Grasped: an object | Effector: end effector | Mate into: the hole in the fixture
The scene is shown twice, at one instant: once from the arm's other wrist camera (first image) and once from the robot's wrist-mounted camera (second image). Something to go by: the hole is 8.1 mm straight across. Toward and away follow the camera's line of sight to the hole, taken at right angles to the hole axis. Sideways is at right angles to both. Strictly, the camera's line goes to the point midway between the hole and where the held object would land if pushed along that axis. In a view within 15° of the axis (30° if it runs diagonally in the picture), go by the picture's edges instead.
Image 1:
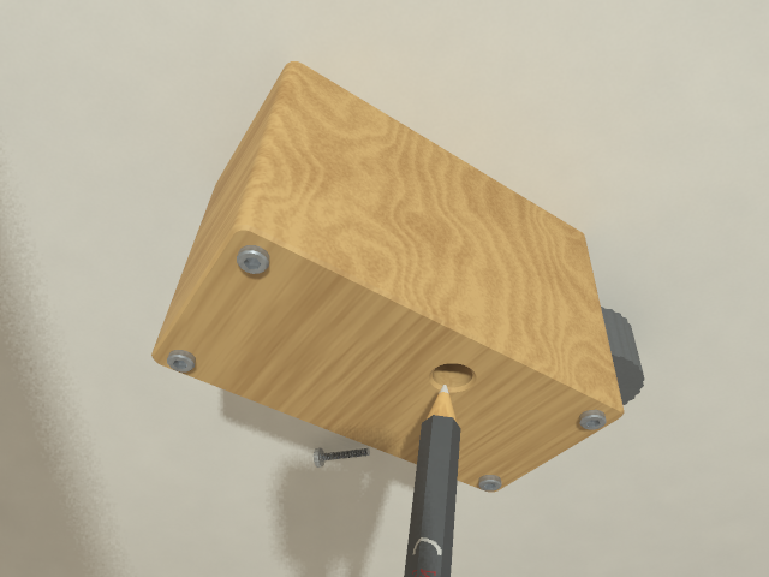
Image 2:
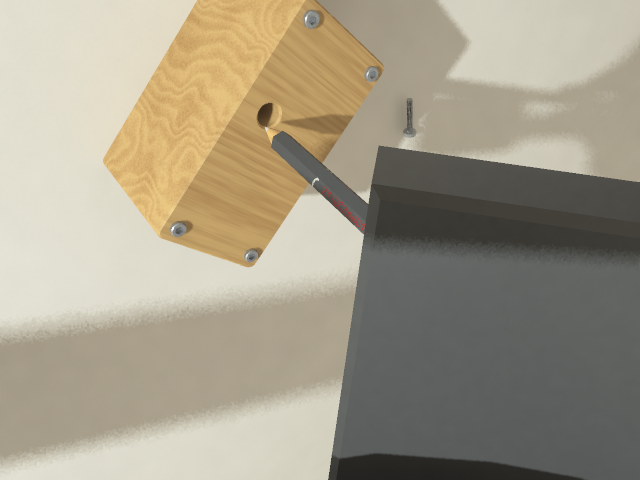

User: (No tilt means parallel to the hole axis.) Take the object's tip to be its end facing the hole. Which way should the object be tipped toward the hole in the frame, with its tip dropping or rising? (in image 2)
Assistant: dropping

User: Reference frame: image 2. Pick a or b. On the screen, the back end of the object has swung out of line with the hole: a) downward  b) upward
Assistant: a

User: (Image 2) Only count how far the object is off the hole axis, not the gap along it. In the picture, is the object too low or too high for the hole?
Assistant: It's too low in the picture.

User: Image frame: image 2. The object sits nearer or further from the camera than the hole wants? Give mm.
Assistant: Nearer, 2.0 mm.

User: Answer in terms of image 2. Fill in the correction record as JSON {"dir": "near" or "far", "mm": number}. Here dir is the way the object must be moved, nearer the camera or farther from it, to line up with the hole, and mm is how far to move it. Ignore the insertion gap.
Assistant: {"dir": "far", "mm": 2.0}

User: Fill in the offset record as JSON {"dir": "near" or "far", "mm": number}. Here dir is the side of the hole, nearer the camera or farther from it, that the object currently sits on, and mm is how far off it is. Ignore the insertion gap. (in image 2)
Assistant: {"dir": "near", "mm": 2.0}

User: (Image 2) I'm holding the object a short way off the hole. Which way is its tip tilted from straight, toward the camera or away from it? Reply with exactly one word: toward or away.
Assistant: toward
